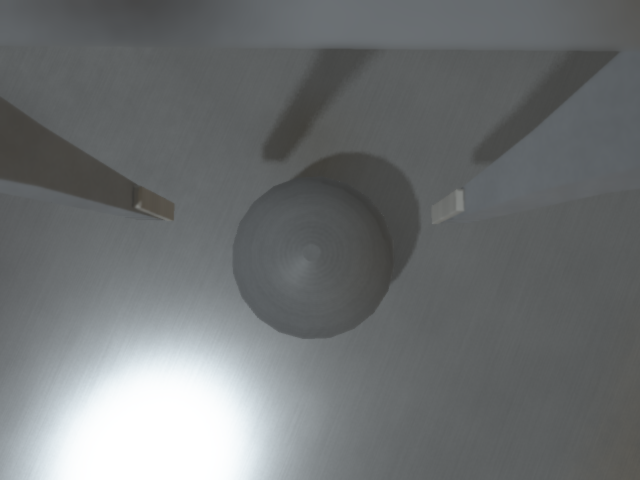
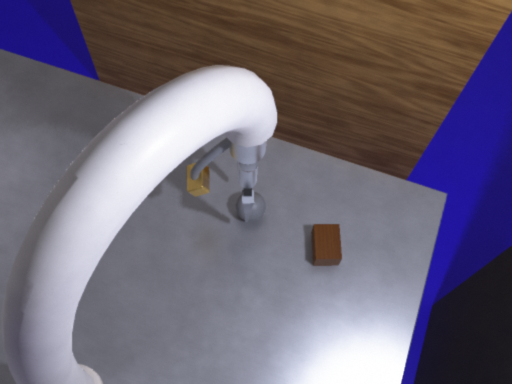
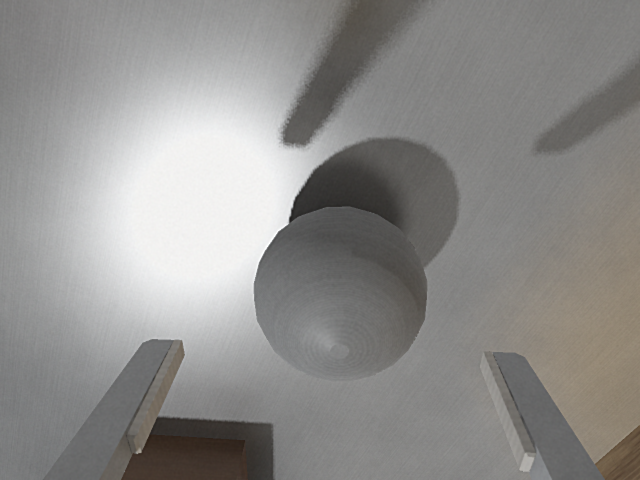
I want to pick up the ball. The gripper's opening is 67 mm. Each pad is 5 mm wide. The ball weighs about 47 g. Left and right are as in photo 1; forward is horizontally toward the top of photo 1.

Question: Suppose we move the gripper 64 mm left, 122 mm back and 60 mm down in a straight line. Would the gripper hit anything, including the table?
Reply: Yes.
